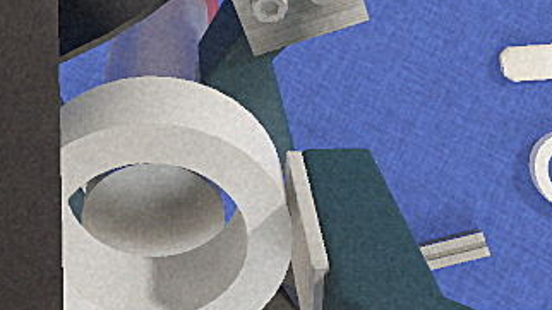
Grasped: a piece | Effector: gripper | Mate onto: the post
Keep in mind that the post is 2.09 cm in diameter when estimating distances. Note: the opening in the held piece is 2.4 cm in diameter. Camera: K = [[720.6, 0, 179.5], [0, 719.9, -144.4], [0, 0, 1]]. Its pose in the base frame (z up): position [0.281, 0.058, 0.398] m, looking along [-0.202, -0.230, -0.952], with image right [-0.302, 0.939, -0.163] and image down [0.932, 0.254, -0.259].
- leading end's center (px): (153, 186)
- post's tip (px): (153, 222)
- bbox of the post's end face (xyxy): [81, 163, 224, 278]
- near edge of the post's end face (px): (155, 163)
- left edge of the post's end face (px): (81, 220)
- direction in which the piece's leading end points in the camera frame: [0.00, -0.29, 0.96]
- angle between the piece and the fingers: 0 degrees
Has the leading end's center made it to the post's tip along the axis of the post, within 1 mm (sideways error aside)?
no
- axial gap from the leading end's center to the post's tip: 4.2 mm
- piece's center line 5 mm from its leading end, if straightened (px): (152, 214)
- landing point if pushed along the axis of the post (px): (154, 164)
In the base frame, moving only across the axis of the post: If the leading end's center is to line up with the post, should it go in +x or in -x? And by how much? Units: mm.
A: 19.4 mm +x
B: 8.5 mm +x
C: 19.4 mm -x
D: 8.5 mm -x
B
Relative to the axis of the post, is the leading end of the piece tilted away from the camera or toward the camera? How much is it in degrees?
0 degrees
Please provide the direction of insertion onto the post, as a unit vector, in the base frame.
[-0.46, -0.30, -0.83]
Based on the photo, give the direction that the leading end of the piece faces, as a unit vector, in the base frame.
[-0.46, -0.30, -0.83]
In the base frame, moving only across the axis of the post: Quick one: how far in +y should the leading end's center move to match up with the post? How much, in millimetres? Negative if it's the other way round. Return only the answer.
1.5
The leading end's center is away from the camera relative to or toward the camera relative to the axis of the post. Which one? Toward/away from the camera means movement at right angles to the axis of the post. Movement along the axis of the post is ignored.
toward
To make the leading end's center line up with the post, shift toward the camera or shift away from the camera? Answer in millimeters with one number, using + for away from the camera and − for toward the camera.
10.1
